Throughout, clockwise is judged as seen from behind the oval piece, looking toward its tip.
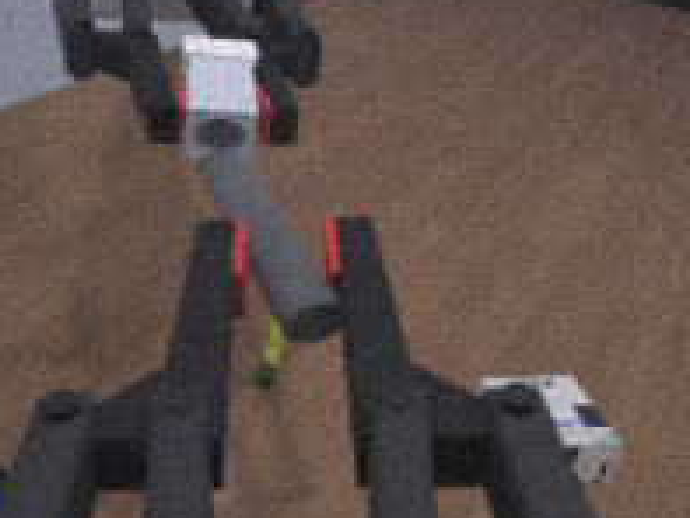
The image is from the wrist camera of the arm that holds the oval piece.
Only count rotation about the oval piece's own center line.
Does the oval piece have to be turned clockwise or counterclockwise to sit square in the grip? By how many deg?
11° clockwise
